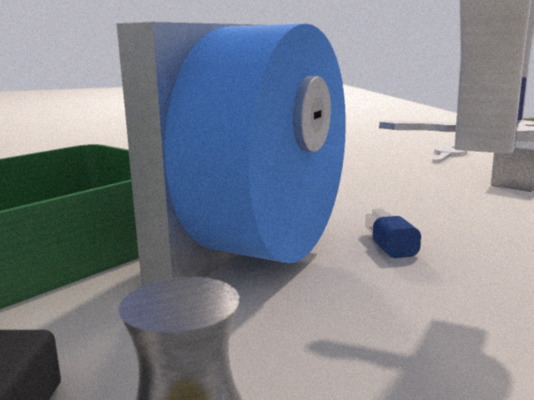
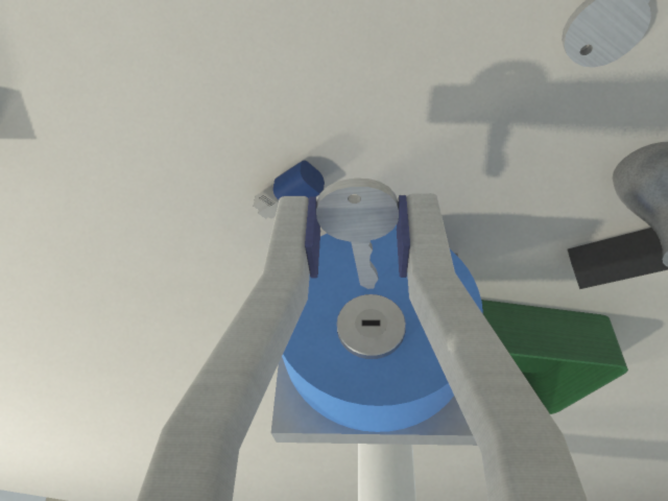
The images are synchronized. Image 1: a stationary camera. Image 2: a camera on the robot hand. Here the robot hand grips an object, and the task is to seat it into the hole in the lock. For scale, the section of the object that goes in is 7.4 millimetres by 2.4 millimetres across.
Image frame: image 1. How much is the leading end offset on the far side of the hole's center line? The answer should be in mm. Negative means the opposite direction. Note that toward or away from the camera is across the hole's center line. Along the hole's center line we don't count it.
0
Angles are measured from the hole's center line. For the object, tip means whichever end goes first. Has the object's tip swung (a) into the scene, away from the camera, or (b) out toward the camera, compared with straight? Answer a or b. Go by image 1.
b
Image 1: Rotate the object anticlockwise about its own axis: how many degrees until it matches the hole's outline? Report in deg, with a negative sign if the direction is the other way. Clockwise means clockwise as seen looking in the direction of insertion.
0
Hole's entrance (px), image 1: (317, 114)
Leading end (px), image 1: (379, 124)
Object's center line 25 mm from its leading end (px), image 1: (452, 127)
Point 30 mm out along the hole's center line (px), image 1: (395, 118)
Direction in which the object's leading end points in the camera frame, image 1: [-0.93, -0.09, 0.37]
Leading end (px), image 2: (370, 286)
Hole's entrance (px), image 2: (371, 323)
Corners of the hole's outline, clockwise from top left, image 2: (361, 319), (380, 319), (380, 326), (361, 326)
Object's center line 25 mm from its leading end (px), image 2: (363, 245)
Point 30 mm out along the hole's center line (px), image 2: (371, 283)
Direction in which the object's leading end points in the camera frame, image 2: [0.16, 0.60, 0.78]
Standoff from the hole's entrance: 24 mm
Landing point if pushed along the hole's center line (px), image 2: (370, 317)
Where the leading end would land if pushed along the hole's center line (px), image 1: (317, 121)
